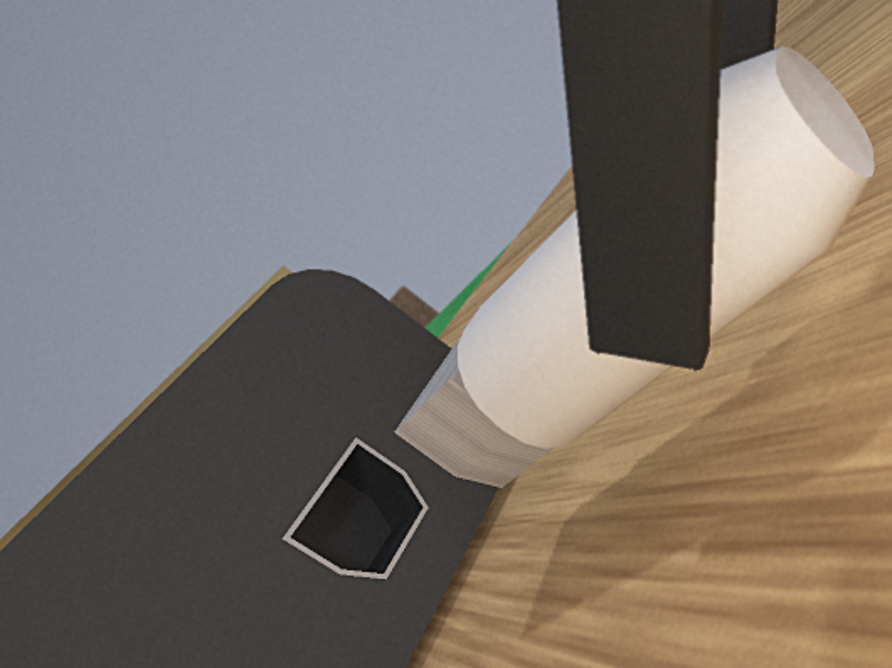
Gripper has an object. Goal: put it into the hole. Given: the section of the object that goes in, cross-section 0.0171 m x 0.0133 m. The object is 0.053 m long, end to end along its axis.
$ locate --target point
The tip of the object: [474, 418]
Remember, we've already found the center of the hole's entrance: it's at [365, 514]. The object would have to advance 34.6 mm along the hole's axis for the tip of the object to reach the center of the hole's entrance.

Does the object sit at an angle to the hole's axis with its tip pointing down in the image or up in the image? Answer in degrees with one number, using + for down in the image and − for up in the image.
6
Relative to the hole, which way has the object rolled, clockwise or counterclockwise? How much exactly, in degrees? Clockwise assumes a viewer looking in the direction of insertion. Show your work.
Across its tip, its midline runs from [427, 383] to [518, 452]
Matched to the hole, that would run from [427, 384] to [518, 451]
So it's rolled about 1° clockwise
Answer: Clockwise, 1°
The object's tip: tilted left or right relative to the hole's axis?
Left
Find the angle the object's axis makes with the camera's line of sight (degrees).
44°
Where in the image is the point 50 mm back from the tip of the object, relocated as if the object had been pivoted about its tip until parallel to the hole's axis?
[793, 163]
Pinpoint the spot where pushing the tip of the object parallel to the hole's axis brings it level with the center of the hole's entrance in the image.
[355, 513]
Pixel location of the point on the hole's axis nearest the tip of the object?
[485, 420]
